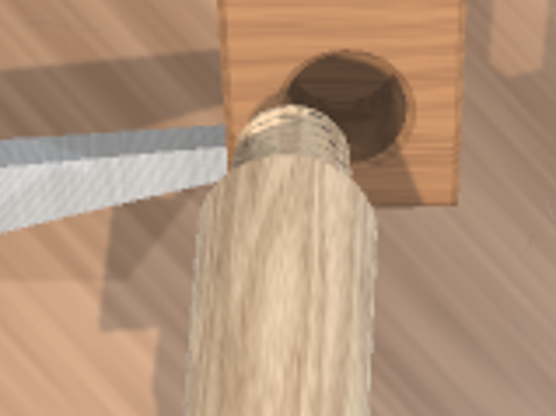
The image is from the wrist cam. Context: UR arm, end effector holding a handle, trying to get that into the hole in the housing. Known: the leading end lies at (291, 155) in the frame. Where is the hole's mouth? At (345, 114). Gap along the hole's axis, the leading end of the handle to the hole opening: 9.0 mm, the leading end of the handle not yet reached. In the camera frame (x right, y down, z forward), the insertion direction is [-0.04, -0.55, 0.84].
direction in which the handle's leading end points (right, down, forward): [-0.01, -0.52, 0.85]
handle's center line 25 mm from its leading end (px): (285, 254)
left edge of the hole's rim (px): (282, 116)
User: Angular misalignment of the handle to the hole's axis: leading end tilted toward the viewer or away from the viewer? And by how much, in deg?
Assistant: away, 1°
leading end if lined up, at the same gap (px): (347, 146)
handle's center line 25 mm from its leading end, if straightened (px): (291, 258)
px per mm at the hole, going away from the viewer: 6.3
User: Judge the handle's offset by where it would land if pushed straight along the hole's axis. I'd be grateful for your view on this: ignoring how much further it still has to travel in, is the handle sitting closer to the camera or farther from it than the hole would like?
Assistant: farther
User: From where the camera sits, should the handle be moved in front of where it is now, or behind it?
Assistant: in front
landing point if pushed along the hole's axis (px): (292, 122)
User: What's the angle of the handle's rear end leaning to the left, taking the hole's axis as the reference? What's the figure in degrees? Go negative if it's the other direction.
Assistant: 1
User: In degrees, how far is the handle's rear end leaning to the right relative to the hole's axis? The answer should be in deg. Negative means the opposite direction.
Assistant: -1
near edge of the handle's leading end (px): (290, 107)
